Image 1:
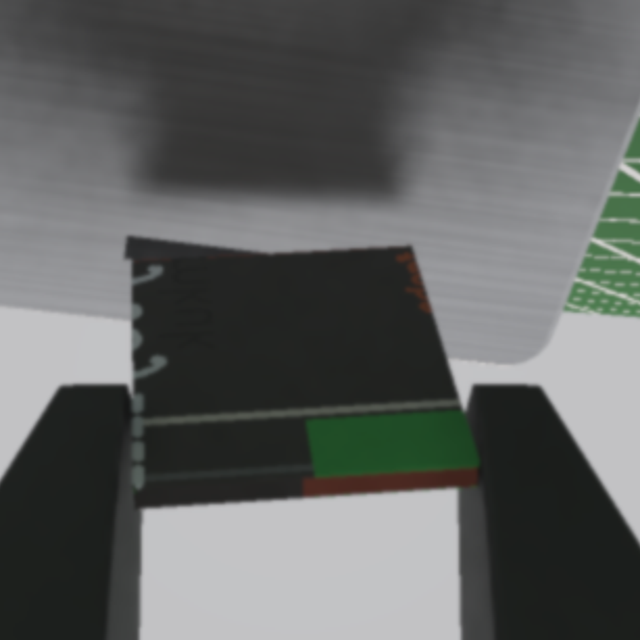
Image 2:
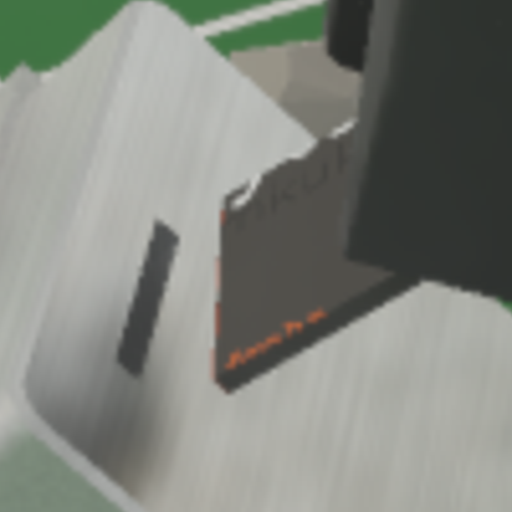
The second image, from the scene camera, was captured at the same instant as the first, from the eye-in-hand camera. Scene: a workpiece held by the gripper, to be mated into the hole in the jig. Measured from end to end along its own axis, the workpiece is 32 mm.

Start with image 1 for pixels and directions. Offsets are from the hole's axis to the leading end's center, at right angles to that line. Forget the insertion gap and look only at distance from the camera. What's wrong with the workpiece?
Too close to the camera.
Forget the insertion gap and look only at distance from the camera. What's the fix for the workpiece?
Move it away from the camera.
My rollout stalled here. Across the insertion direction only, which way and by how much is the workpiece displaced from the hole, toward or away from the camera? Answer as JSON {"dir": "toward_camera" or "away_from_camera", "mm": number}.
{"dir": "toward_camera", "mm": 4.0}
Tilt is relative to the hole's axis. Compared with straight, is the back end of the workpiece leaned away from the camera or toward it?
Toward the camera
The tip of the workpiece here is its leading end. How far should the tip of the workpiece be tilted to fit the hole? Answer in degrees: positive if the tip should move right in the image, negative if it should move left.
+3°
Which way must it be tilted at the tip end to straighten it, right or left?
right
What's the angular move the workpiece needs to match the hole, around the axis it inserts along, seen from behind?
11 degrees clockwise
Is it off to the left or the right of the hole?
right
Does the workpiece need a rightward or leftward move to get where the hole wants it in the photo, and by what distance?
Leftward, 0.9 mm
